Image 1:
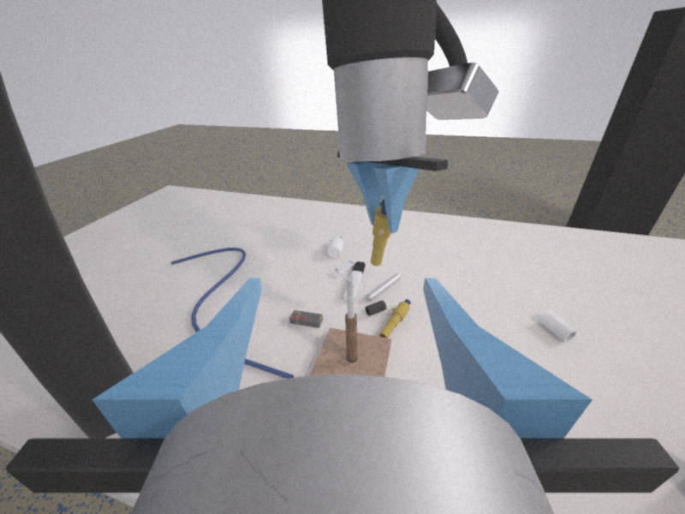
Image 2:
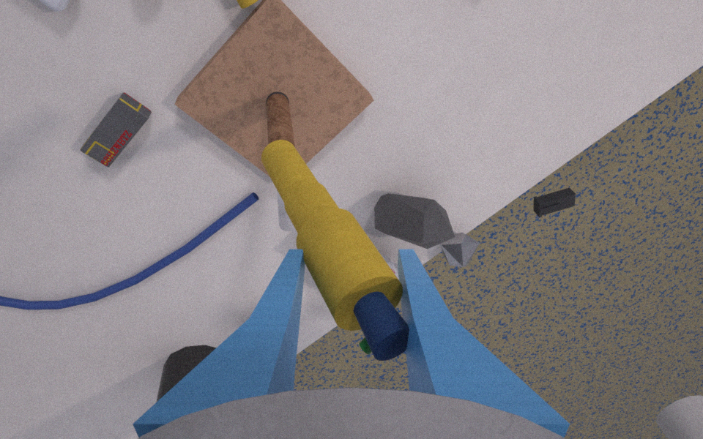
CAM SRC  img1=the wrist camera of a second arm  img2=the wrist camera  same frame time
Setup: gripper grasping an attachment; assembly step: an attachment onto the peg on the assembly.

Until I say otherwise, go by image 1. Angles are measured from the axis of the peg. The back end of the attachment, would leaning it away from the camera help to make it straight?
Yes
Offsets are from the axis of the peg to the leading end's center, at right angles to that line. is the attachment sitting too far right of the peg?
yes
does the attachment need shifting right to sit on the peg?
no
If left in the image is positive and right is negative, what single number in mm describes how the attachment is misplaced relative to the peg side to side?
-24.8 mm
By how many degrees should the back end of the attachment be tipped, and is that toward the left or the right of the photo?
5°, toward the left.
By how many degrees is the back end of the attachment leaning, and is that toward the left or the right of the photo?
5°, toward the right.
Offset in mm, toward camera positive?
-18.6 mm
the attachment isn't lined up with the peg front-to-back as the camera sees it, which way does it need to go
forward, toward the camera
